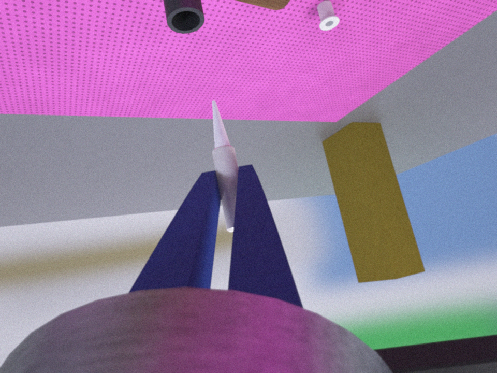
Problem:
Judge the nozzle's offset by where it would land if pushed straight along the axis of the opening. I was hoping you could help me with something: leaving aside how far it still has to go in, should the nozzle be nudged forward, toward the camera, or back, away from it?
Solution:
forward
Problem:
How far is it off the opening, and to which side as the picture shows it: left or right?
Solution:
6.6 mm to the right
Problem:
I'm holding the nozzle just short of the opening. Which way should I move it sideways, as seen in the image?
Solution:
Left.
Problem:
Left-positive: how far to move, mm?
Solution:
6.6 mm
